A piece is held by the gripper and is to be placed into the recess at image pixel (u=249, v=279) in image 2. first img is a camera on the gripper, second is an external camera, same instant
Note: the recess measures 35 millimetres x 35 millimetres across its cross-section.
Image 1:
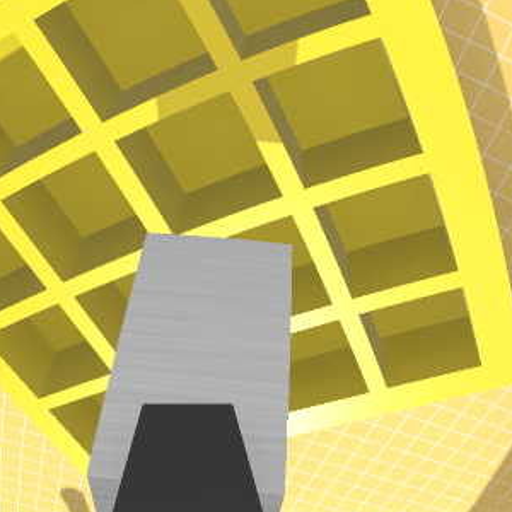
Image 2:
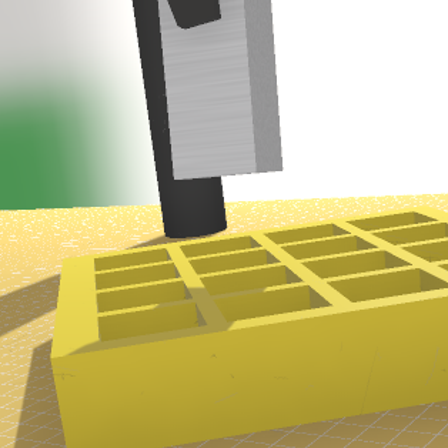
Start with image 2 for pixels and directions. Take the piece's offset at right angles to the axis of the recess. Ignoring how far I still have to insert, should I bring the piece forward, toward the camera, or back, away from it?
I should bring it forward.
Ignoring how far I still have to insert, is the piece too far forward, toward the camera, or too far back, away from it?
It's too far back.
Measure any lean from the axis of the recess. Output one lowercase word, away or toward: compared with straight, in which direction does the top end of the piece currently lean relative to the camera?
away
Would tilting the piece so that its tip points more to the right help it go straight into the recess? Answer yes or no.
yes
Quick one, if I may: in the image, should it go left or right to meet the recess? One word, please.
right
